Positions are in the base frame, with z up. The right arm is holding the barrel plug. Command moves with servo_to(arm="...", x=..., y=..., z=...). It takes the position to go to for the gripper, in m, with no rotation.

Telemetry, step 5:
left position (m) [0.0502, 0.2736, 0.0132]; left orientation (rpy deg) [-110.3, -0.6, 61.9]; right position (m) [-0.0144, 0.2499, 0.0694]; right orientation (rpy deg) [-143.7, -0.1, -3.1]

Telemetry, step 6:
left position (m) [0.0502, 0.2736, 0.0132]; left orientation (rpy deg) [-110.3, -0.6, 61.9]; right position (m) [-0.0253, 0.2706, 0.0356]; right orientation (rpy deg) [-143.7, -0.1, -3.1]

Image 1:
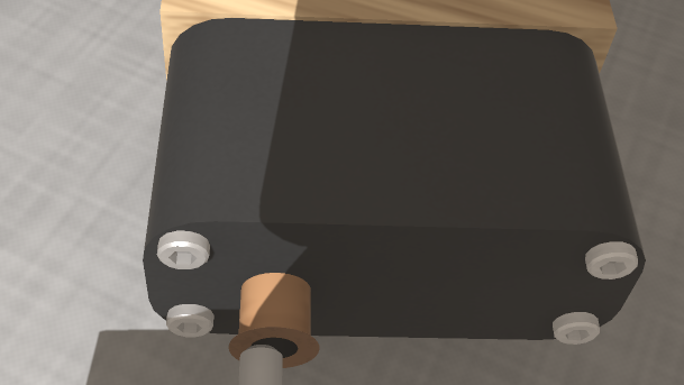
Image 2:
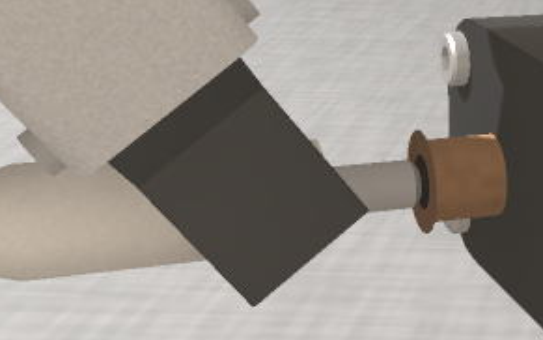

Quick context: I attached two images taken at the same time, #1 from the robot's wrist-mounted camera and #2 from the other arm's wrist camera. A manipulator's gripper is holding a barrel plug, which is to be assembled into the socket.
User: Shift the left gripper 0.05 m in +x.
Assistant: servo_to(arm="left", x=0.1002, y=0.2736, z=0.0132)
